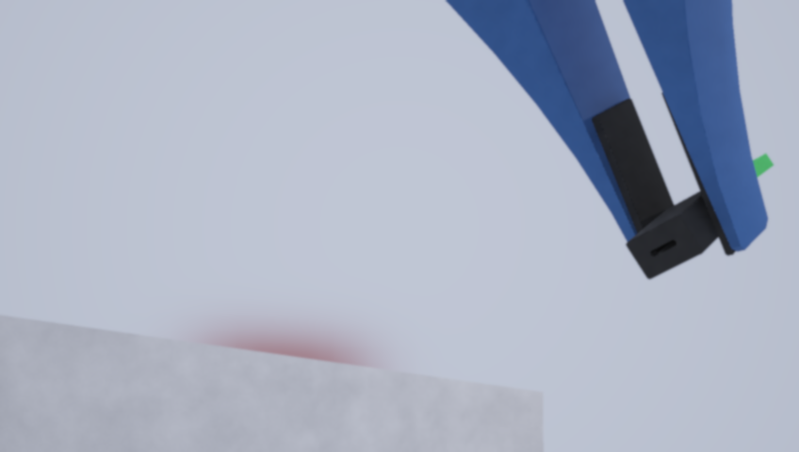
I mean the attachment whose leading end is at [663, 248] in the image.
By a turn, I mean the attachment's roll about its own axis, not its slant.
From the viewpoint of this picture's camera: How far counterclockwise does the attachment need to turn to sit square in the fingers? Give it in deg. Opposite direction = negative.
-12
